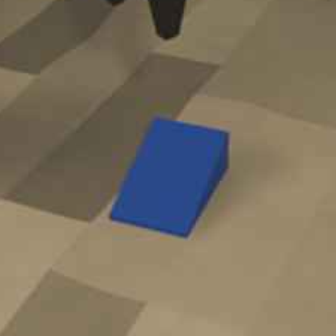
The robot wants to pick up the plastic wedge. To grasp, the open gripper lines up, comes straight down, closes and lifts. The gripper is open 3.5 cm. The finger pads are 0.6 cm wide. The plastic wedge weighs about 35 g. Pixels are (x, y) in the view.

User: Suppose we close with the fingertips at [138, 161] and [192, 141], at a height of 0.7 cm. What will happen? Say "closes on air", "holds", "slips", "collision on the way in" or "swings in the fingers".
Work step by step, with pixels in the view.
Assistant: Way in: a finger hits the plastic wedge at [140, 149].
Answer: collision on the way in
